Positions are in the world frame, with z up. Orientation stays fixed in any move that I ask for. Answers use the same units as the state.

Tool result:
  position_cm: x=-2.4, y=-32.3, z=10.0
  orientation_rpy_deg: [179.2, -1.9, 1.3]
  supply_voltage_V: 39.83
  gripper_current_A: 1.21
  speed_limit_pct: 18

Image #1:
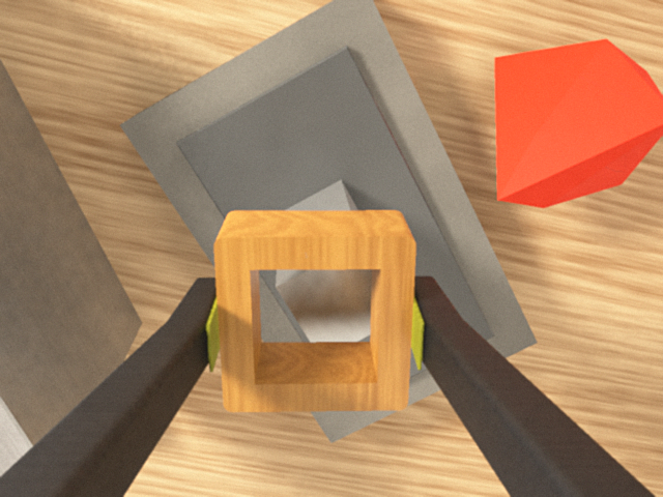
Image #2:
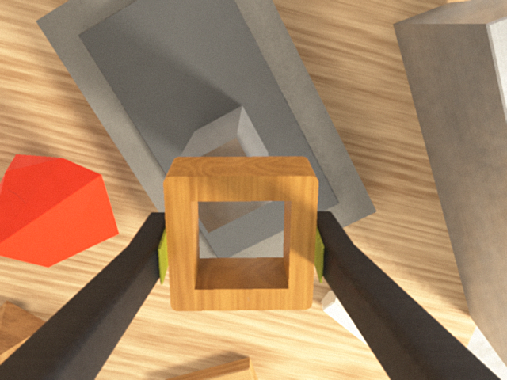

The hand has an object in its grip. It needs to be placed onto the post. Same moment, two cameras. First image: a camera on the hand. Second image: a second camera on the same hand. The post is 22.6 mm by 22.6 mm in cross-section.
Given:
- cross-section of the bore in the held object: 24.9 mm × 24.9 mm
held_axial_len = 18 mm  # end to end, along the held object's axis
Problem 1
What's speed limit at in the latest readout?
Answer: 18%
